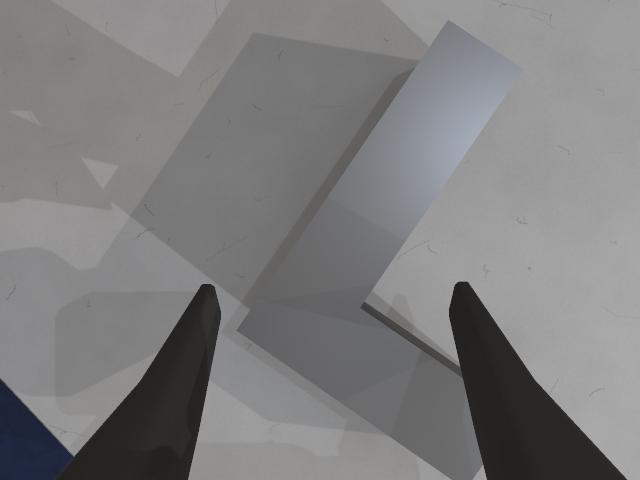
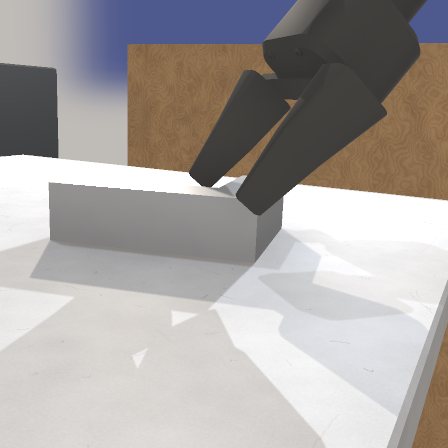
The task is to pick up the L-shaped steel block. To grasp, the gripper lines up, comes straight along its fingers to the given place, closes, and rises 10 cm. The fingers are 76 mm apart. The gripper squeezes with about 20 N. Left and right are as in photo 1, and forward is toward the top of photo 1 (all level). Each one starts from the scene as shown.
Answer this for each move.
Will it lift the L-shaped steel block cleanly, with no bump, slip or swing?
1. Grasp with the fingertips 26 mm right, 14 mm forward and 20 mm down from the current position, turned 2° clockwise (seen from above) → No
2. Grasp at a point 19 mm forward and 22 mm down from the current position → No
